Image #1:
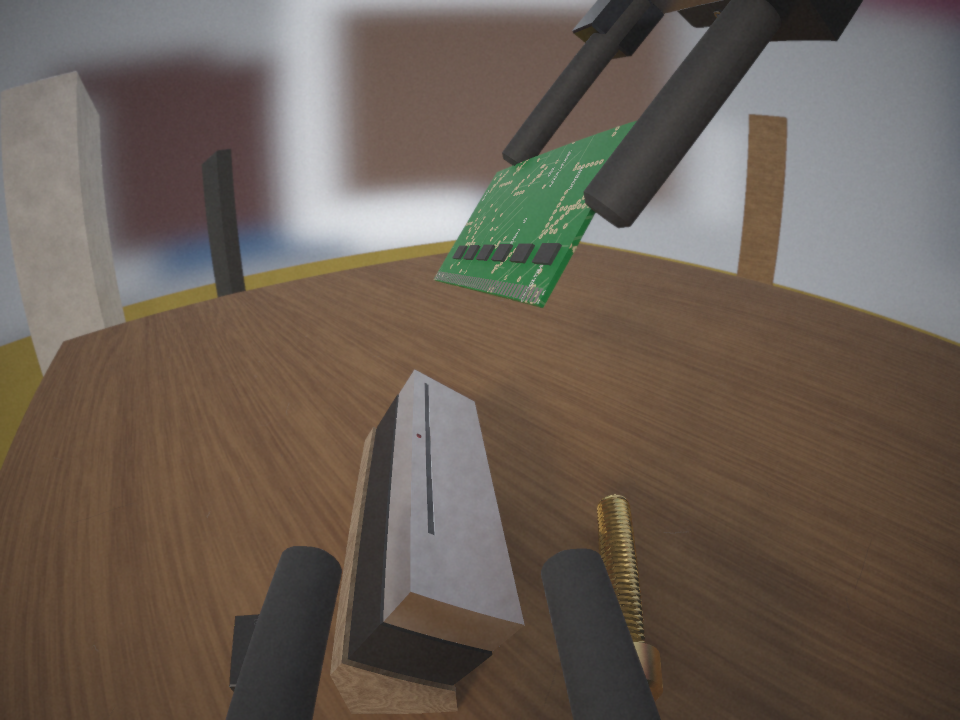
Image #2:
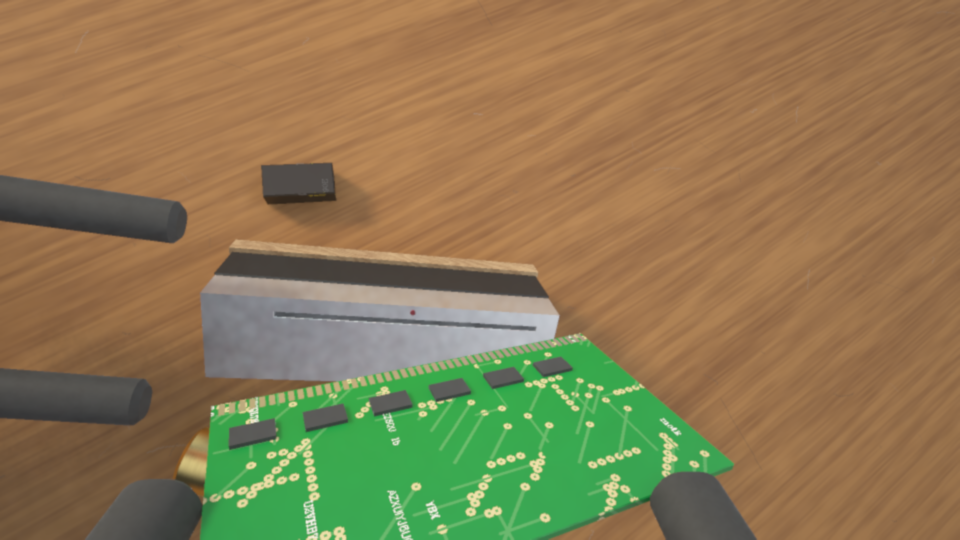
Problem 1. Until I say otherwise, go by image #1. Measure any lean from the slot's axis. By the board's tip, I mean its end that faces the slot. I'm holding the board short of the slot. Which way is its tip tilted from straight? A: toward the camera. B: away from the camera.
A
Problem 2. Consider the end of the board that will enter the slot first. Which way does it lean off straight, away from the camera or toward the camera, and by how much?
Toward the camera, 13.8°
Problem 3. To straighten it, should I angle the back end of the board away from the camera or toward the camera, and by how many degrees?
Toward the camera, 13.8 degrees
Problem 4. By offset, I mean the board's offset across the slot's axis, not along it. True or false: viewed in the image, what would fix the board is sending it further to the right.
True
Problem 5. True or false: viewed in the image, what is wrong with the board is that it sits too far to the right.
False
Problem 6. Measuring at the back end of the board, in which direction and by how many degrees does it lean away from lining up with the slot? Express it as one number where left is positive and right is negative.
+4.8°
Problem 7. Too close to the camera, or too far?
Too close.
